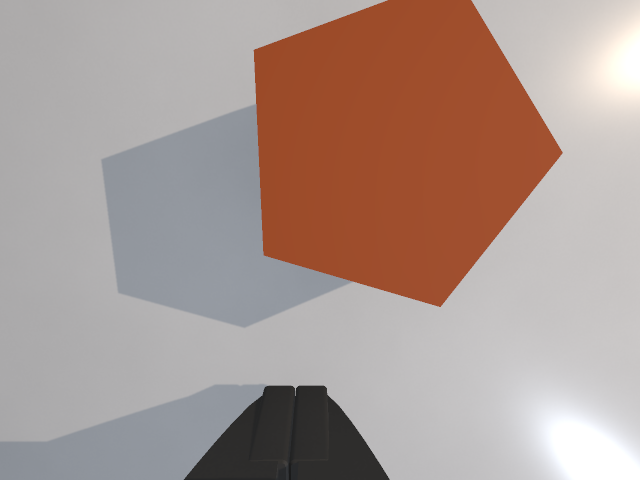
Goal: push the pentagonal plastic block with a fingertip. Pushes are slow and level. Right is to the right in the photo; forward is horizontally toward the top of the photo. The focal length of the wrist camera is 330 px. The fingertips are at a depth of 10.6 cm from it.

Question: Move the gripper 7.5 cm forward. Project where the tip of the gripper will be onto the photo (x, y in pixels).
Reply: [292, 166]

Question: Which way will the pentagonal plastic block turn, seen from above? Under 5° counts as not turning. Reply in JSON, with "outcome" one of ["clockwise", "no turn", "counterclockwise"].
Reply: {"outcome": "clockwise"}

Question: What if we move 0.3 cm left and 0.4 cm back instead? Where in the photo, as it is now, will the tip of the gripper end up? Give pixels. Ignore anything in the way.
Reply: [287, 417]

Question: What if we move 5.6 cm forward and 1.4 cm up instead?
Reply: [289, 241]
